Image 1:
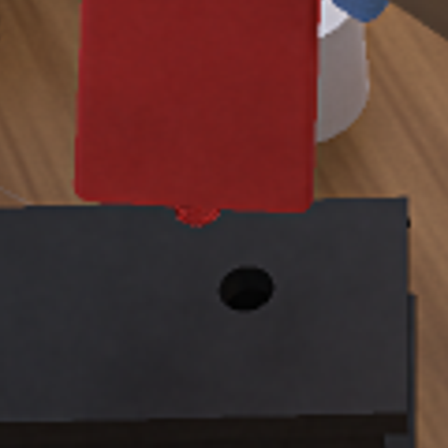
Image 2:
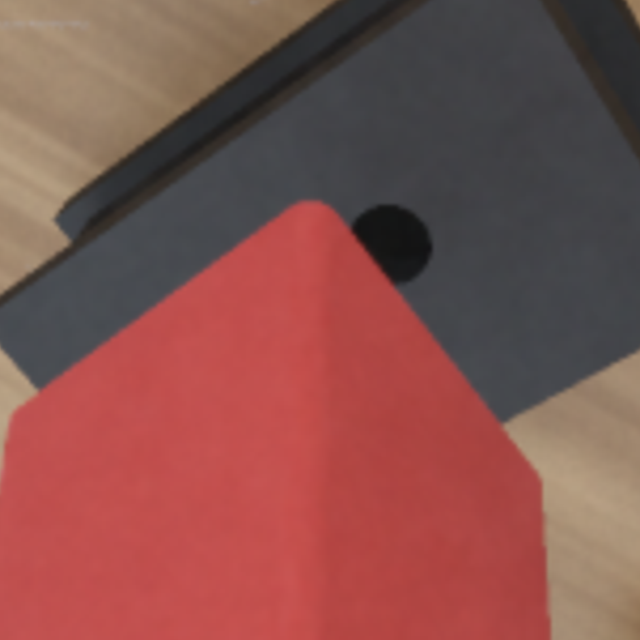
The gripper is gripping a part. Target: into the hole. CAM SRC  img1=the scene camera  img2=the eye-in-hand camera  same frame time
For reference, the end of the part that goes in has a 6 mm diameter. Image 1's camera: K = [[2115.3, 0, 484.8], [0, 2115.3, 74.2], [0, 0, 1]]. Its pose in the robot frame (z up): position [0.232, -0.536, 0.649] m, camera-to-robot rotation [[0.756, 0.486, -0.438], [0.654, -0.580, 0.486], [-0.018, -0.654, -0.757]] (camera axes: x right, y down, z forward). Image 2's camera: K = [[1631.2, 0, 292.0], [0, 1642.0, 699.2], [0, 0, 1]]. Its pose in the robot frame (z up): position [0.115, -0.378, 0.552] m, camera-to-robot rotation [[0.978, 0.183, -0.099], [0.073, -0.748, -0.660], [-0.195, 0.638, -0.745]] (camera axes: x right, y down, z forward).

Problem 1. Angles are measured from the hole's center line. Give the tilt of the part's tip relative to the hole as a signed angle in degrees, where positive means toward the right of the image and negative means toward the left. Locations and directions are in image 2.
-9.5°
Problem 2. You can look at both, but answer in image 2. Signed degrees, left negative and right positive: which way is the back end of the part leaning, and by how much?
+9.5°
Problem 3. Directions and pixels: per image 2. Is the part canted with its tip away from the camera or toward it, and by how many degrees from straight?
Tip away from the camera, 3.6°
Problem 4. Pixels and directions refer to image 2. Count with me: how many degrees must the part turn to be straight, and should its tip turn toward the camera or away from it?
3.6 degrees, toward the camera.
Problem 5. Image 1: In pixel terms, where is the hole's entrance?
(246, 288)
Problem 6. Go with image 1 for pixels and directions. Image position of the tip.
(197, 207)
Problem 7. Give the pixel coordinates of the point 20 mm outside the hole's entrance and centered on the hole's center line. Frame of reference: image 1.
(229, 194)
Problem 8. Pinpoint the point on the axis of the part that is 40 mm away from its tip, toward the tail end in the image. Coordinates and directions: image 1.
(203, 19)
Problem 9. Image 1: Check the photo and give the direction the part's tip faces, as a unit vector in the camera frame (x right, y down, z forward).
[-0.13, 0.57, 0.81]
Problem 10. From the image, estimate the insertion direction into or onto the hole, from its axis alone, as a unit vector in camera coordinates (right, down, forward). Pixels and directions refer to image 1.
[0.02, 0.65, 0.76]
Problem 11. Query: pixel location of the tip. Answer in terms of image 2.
(284, 306)
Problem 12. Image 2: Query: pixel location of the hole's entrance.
(389, 245)
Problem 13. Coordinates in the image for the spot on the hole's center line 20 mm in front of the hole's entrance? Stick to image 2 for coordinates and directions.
(349, 361)
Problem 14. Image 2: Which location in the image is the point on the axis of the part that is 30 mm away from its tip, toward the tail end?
(274, 522)
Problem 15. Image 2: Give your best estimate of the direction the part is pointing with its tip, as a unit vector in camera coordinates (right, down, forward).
[0.02, -0.65, 0.76]
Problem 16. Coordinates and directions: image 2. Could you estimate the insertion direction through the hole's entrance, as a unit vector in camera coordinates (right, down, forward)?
[0.20, -0.64, 0.74]
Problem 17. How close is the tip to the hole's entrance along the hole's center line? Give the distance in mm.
12 mm
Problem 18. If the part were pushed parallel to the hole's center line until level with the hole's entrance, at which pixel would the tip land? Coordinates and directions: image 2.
(314, 238)
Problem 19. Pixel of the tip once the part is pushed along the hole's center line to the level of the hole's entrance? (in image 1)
(208, 264)
